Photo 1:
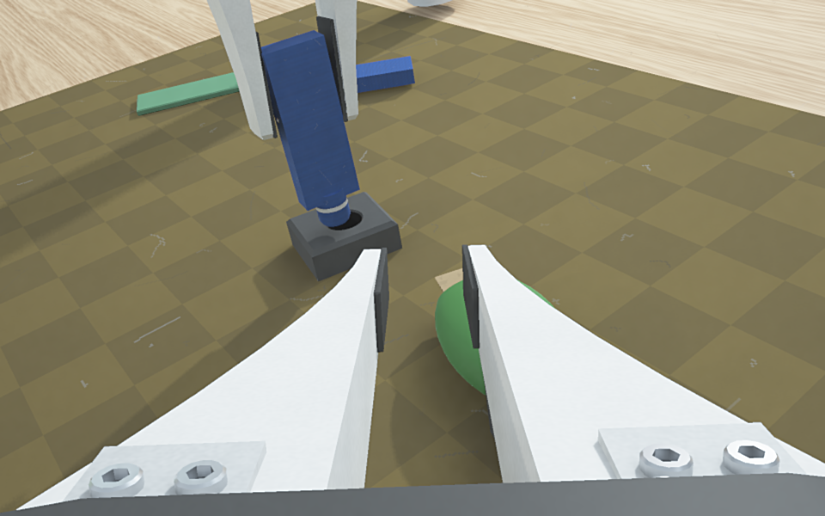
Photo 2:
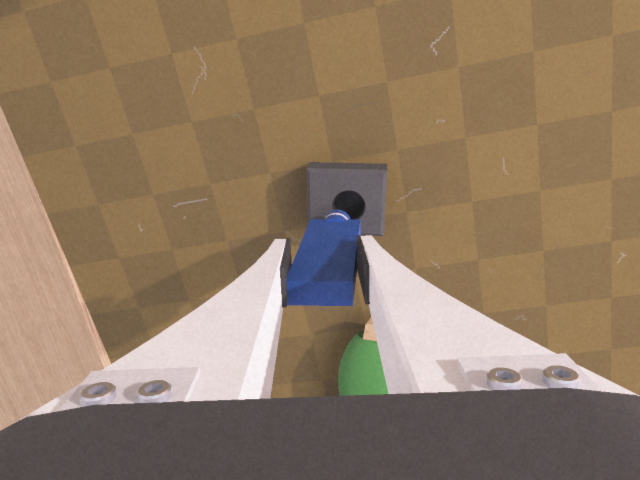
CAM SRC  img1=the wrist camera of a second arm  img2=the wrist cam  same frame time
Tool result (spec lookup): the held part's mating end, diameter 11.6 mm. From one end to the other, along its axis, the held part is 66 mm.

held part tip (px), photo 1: [335, 219]
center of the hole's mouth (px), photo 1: [344, 219]
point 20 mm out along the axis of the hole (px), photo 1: [333, 172]
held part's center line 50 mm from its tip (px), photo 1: [301, 89]
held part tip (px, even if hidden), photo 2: [337, 221]
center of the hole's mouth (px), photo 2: [348, 206]
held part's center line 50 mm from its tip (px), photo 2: [324, 271]
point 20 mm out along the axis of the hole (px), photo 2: [346, 222]
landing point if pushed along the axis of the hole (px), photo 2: [338, 217]
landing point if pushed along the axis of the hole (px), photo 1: [338, 229]
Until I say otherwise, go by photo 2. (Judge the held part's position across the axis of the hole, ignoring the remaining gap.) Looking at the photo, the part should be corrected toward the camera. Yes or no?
Yes
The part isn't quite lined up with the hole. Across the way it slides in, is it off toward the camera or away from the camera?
away
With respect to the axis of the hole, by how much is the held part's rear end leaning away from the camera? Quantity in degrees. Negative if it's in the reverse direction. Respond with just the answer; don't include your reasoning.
-1
